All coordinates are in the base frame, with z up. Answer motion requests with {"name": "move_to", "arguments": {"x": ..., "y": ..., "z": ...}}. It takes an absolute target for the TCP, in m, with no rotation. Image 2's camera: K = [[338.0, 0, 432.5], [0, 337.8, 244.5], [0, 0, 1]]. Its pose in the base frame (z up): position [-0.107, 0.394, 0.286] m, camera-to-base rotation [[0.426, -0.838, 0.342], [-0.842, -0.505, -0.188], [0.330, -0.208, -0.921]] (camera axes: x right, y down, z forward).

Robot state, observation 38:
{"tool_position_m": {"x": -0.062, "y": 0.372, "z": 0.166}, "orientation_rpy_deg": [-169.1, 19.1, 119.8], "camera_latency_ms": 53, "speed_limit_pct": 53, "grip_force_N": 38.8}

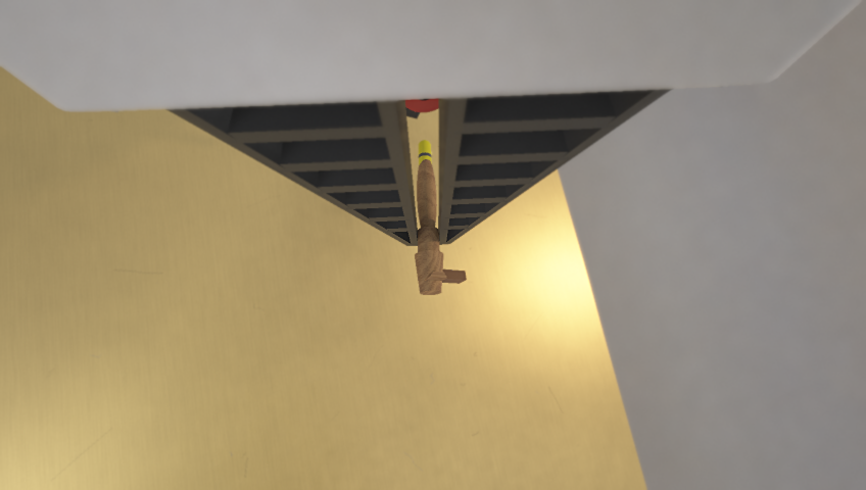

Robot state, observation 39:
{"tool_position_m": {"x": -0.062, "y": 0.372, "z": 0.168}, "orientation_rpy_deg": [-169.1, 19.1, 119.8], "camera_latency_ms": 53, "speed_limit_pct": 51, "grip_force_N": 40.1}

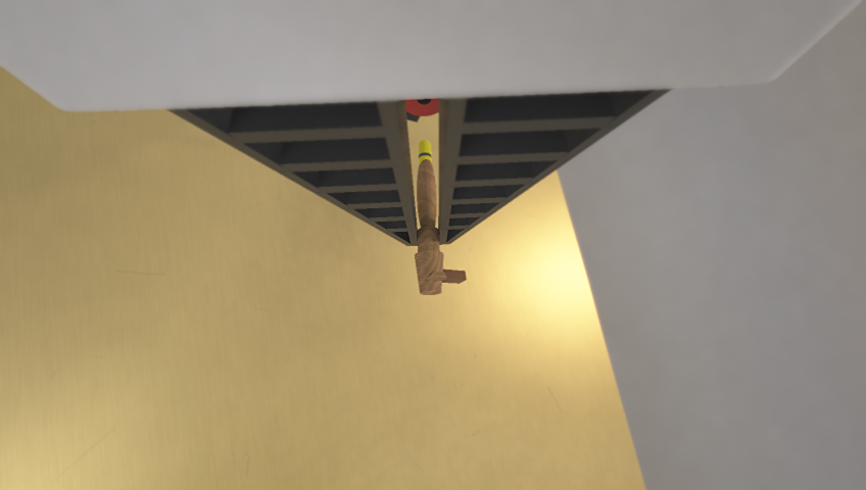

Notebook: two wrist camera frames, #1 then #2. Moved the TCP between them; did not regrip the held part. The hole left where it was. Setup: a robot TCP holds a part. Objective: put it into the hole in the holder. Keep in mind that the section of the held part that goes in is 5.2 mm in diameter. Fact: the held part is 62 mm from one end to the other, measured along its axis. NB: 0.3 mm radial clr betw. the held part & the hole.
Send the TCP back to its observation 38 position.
{"name": "move_to", "arguments": {"x": -0.062, "y": 0.372, "z": 0.166}}
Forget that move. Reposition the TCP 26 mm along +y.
{"name": "move_to", "arguments": {"x": -0.062, "y": 0.398, "z": 0.168}}
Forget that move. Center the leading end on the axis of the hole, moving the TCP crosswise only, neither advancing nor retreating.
{"name": "move_to", "arguments": {"x": -0.062, "y": 0.375, "z": 0.178}}
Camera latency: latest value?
53 ms
